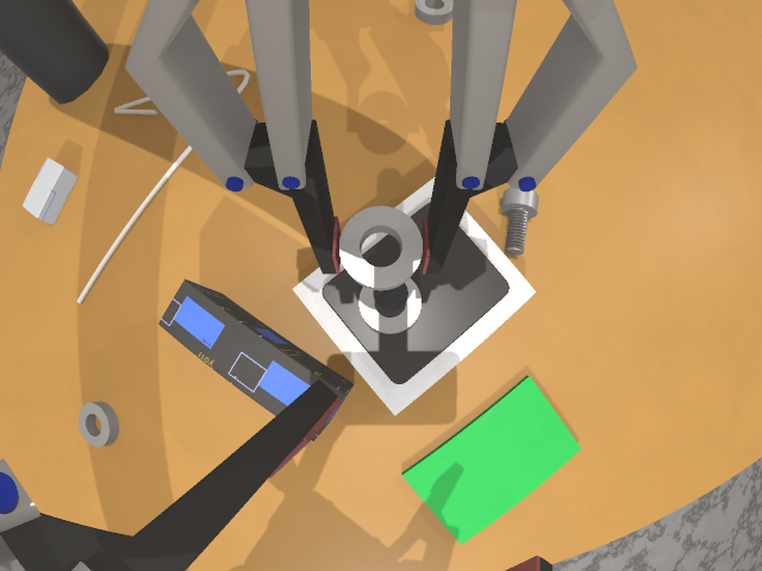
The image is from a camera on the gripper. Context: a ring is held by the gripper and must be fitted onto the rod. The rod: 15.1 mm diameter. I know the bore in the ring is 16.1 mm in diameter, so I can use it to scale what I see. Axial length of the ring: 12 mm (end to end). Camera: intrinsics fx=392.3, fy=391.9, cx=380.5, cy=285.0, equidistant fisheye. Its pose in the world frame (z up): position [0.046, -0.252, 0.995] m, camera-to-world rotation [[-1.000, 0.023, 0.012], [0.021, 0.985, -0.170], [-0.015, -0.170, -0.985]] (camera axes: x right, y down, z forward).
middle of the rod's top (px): (390, 293)
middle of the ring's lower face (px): (381, 251)
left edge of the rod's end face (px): (373, 293)
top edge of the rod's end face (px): (390, 276)
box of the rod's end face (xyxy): [373, 276, 408, 310]
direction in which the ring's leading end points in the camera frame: [0.00, 0.10, 1.00]
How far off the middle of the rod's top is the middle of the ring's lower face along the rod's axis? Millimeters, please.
Hard to tell from nearly end-on: probably 0 to 17 mm. A side view would settle it.
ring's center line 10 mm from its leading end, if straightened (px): (380, 245)
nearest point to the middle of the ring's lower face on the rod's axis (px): (391, 288)
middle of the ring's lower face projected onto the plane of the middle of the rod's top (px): (381, 259)
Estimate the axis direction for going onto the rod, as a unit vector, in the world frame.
[0.00, 0.00, -1.00]
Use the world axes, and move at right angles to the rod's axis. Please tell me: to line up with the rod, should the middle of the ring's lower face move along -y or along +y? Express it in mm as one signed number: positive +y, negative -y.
14.9
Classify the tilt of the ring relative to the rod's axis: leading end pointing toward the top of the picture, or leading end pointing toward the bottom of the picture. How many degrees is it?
up, 4°
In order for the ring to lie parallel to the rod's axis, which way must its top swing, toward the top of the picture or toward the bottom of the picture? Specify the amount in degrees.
up, 4°
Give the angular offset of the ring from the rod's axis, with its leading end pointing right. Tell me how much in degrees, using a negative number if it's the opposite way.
-1
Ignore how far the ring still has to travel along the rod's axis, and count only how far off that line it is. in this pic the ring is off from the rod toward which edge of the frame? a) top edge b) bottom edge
a
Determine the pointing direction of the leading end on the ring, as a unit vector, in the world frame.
[0.01, -0.07, -1.00]
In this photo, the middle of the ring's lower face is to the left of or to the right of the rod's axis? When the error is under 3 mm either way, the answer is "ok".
left
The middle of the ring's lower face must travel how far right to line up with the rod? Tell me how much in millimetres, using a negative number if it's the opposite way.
4.0
